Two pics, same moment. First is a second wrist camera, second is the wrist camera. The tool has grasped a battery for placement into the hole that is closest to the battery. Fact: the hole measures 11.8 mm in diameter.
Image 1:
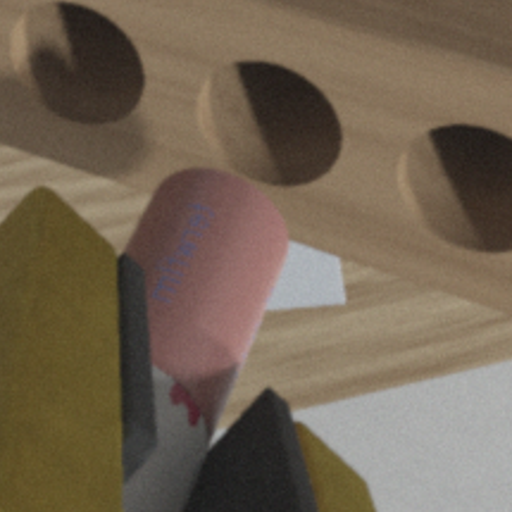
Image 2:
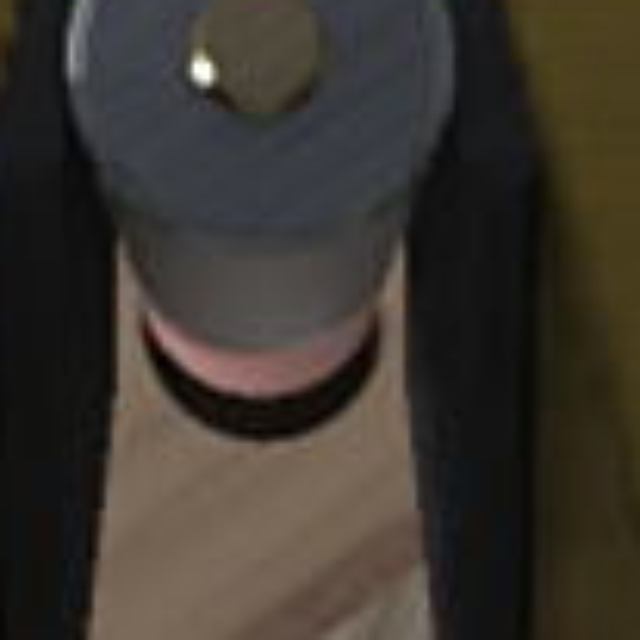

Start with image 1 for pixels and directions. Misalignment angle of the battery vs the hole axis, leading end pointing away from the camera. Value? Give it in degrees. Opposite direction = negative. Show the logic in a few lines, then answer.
Leading end at (220, 224)
10 mm back along its center line: (174, 321)
If it were straight, that would be at (174, 321)
The difference has a component of 0.0 px toward the camera
At about 10.48 px/mm, that's 0.0 / 10.48 = 0.0 mm
Its back end leans asin(0.0 / 10) = 0° that way
So: 0
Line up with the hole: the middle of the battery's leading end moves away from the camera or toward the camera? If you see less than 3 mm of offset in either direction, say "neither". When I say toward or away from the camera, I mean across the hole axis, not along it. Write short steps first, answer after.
Leading end at (220, 224), hole at (268, 124)
Gap along the axis ≈ 11.5 mm
Pushed straight in, it lands at (265, 128)
Its miss has a component of 5.4 px away from the camera
Scale that way ≈ 9.86 px/mm
Offset = 5.4 / 9.86 = 0.5 mm
So: neither
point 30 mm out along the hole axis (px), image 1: (133, 410)
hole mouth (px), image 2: (263, 310)
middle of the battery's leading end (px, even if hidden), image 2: (260, 266)
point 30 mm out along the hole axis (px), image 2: (264, 215)
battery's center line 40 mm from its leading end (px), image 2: (260, 83)
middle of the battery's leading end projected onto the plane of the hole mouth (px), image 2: (260, 298)
